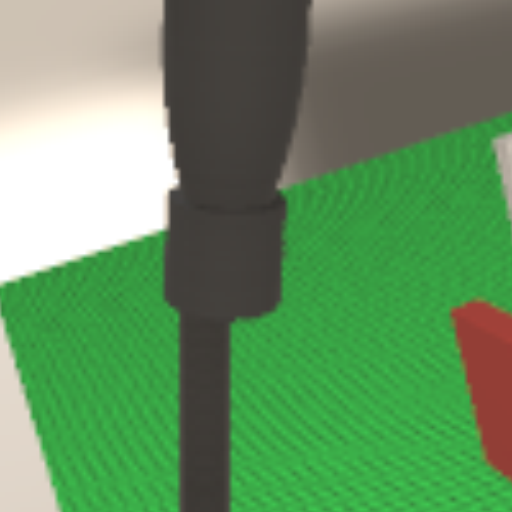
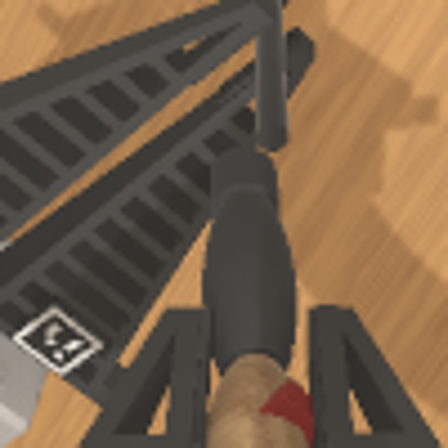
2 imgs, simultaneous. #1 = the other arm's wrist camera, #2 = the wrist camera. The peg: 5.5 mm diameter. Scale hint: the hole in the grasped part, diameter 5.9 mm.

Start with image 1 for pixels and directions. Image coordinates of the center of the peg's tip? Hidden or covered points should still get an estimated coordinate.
x=204, y=273
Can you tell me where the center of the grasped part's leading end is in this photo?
x=221, y=300
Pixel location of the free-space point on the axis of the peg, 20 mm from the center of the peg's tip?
x=204, y=80
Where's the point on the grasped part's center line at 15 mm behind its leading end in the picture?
x=229, y=145
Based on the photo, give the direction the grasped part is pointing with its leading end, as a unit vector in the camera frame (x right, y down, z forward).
[-0.05, 0.98, 0.20]
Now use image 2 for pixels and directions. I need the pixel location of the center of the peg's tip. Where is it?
x=272, y=137
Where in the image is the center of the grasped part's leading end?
x=243, y=174
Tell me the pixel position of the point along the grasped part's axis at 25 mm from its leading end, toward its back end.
x=248, y=277
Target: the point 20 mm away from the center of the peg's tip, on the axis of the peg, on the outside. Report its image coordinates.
x=274, y=211
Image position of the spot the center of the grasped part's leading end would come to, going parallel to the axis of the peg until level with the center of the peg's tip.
x=243, y=172
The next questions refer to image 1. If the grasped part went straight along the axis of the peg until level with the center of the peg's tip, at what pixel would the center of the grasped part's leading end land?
x=221, y=304
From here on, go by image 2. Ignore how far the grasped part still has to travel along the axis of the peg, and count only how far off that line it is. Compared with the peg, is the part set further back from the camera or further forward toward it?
Further back
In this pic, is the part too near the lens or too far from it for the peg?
Too far
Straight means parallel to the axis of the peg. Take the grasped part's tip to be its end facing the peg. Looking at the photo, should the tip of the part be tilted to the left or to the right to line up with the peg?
To the right.
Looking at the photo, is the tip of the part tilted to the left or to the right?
To the left.
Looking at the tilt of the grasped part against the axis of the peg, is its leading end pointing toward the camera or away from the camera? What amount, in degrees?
1 degree toward
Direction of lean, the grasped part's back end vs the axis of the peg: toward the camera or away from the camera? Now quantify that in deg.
1 degree away
